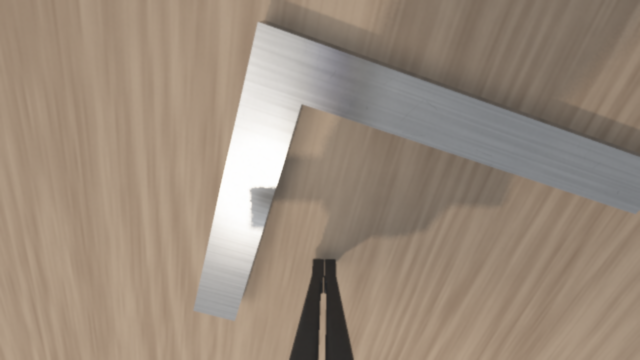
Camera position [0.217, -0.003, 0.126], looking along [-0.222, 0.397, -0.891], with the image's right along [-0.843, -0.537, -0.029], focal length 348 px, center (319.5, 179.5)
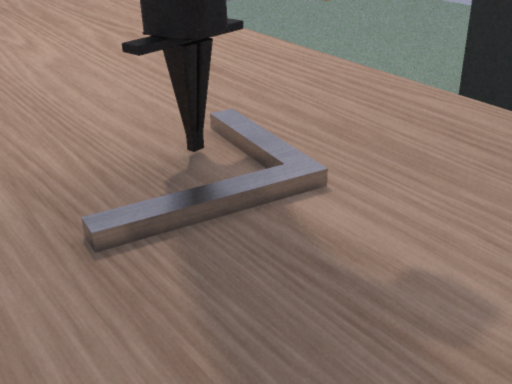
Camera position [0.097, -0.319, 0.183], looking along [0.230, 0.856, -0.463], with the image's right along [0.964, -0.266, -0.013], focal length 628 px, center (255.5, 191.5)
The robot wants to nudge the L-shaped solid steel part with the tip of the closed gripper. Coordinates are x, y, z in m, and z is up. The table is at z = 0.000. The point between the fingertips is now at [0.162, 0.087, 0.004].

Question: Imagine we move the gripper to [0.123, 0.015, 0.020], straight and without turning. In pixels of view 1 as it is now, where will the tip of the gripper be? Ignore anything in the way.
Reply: [525, 211]

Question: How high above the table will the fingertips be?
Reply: 0.020 m

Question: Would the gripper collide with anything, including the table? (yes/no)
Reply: no
